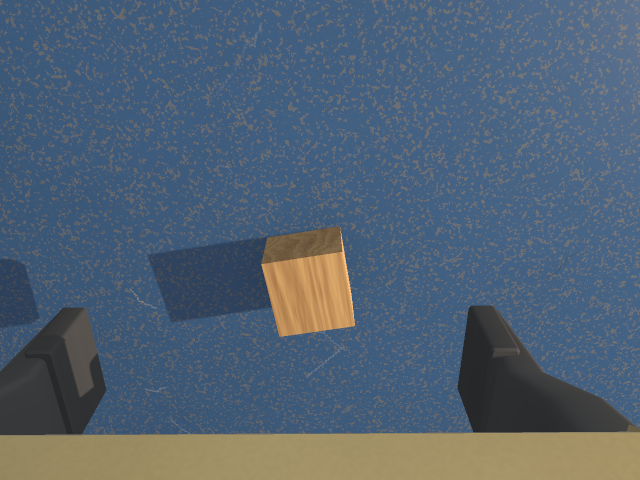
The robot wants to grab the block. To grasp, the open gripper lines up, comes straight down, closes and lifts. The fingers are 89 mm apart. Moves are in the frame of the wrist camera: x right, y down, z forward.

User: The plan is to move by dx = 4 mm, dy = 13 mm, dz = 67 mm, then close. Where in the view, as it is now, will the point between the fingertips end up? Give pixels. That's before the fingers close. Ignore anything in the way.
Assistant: (305, 346)

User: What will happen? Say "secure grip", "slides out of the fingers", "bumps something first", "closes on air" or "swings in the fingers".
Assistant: slides out of the fingers
